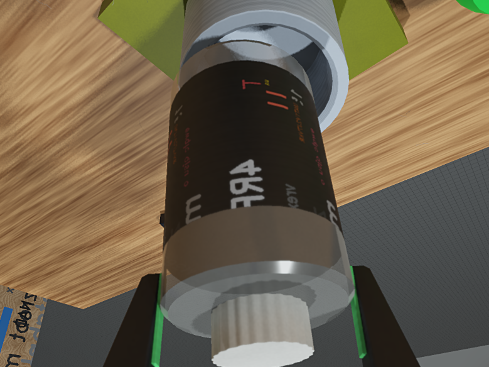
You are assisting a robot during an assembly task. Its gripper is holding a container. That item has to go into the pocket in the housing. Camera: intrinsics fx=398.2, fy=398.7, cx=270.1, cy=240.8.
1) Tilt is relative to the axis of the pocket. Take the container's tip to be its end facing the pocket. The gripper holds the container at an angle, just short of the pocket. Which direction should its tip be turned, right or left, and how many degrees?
Right, 2.5 degrees
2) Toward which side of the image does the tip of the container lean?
Left
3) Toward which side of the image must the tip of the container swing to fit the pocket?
Right
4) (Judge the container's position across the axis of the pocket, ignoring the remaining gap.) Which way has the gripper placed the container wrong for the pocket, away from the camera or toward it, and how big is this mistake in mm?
Toward the camera, 4.8 mm.
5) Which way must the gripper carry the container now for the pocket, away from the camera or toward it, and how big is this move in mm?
Away from the camera, 4.8 mm.
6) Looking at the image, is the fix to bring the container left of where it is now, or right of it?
The fix is to bring it right.
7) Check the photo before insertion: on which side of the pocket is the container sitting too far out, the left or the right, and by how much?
The left, 8.7 mm
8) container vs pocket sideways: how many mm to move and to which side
8.7 mm, right
